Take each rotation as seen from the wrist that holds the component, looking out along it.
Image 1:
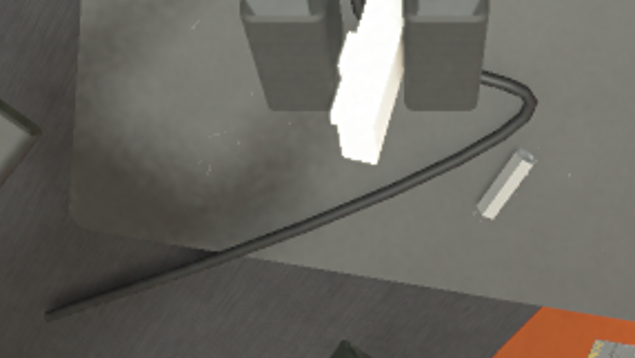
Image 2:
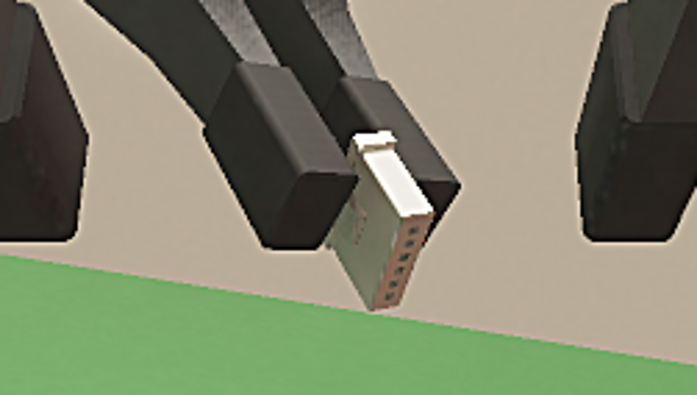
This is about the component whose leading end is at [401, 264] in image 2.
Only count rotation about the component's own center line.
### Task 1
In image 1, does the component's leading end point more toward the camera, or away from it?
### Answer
away
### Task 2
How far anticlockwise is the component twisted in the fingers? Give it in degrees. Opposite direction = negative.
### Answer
-14
